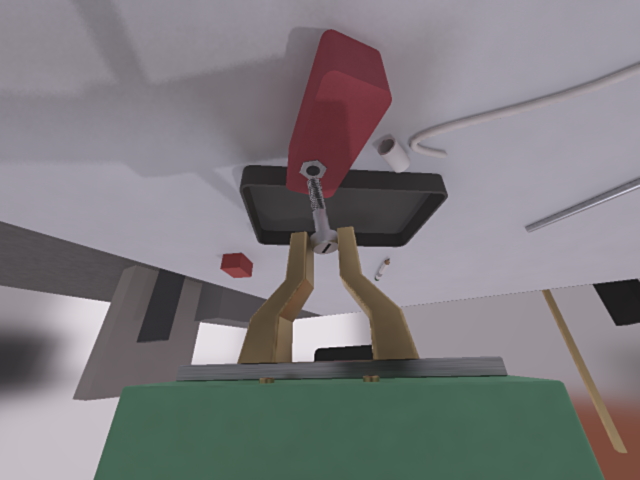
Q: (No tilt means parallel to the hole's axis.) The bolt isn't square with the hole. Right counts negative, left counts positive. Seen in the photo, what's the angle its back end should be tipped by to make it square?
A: 8°

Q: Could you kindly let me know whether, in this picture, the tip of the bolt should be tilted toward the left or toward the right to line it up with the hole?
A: The tip should be tilted toward the right.
